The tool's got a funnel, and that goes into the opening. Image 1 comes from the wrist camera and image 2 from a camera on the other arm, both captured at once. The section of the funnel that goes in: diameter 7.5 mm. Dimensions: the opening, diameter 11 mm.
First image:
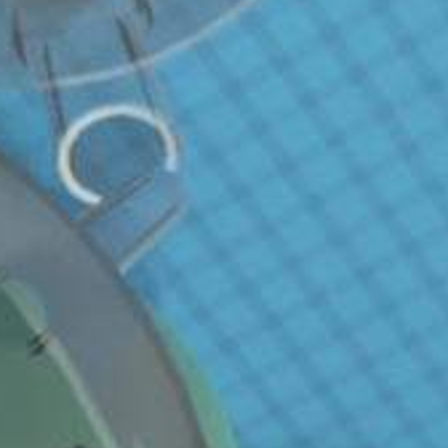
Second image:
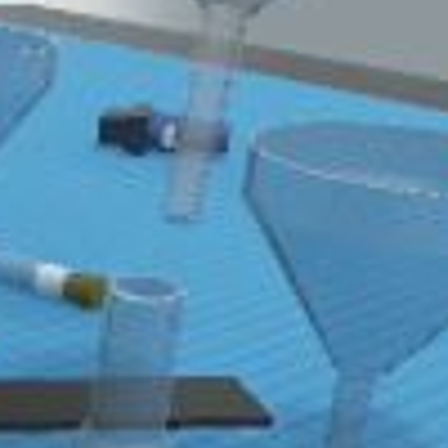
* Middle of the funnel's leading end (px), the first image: (159, 195)
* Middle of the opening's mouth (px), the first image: (117, 157)
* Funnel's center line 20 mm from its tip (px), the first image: (87, 253)
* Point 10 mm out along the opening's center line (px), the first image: (131, 208)
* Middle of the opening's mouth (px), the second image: (145, 286)
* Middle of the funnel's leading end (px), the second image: (178, 220)
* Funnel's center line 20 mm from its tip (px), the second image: (204, 107)
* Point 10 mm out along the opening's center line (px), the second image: (153, 230)
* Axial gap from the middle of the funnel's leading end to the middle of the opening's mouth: 12.6 mm
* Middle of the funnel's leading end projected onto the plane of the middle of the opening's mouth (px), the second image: (167, 291)
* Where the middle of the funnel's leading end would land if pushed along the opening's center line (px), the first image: (139, 131)

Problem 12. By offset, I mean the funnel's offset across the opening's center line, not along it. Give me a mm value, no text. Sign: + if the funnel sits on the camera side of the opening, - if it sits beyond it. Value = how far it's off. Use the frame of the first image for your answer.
2.4

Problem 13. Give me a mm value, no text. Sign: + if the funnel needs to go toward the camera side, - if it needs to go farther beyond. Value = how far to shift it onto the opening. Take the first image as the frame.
-2.4

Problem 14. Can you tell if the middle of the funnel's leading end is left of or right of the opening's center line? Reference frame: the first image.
Right

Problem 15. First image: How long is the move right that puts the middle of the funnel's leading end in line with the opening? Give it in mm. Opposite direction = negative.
-3.1

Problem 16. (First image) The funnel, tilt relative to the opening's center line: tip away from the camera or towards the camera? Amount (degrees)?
24° away

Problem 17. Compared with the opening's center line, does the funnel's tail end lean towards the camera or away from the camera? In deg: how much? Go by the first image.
24° towards
